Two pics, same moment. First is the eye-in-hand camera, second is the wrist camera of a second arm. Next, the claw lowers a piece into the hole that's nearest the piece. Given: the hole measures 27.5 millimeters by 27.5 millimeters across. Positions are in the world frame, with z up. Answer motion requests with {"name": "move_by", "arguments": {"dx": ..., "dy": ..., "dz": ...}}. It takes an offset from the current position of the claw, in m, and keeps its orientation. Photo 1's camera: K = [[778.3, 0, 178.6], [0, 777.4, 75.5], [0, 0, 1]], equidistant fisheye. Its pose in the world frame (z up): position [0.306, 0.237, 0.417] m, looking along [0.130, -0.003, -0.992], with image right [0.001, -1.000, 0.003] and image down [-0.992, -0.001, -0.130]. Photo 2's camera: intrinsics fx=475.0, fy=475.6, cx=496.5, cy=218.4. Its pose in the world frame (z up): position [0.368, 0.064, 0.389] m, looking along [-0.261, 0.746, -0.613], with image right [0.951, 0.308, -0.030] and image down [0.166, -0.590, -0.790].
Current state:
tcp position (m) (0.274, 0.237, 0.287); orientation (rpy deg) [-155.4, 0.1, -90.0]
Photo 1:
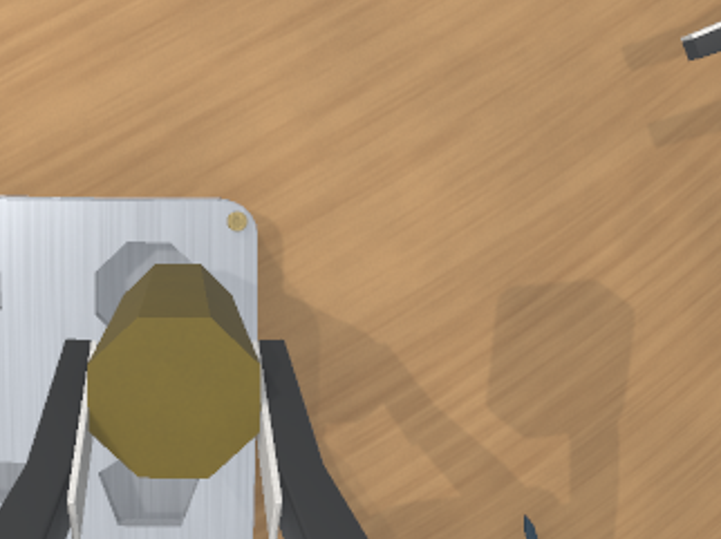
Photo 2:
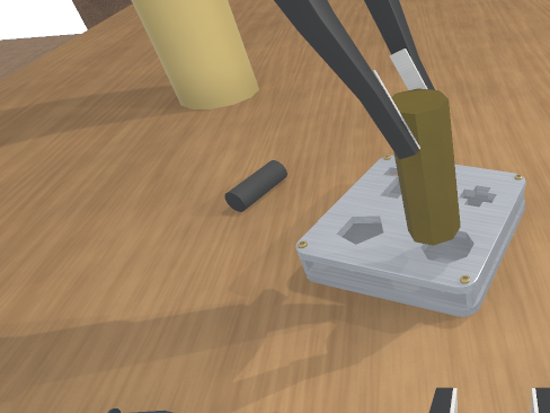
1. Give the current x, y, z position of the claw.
(0.274, 0.237, 0.287)
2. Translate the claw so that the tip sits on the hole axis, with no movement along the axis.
{"name": "move_by", "arguments": {"dx": 0.003, "dy": 0.008, "dz": 0.000}}
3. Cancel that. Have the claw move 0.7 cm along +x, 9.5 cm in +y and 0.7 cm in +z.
{"name": "move_by", "arguments": {"dx": 0.007, "dy": 0.095, "dz": 0.007}}
